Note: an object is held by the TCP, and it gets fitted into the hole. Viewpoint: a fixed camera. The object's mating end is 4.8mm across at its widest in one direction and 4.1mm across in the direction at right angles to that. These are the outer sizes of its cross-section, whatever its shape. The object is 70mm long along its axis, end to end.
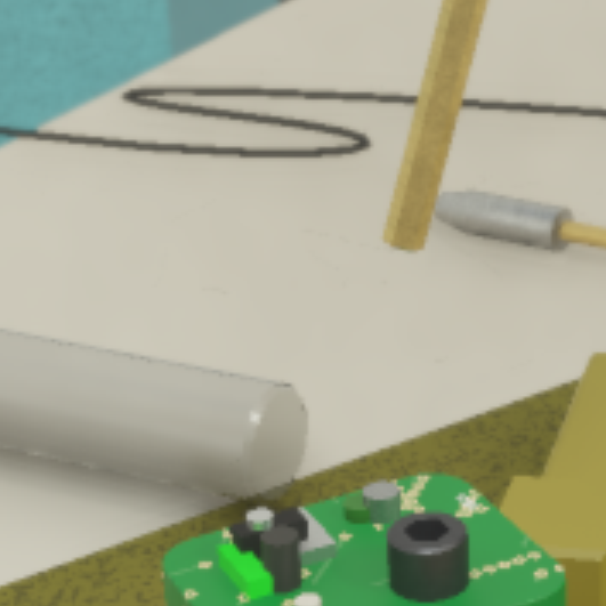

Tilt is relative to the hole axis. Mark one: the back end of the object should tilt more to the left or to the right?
left
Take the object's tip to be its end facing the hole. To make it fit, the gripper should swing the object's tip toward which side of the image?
Right
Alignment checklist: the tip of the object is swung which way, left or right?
left
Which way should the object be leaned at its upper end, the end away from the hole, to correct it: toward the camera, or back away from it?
Toward the camera
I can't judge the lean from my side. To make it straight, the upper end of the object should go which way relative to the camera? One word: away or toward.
toward
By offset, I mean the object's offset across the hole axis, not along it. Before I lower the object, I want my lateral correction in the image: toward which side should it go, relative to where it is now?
The right.
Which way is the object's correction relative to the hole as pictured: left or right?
Right
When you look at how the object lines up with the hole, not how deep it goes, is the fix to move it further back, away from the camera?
Yes
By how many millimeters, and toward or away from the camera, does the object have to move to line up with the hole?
2.2 mm away from the camera.
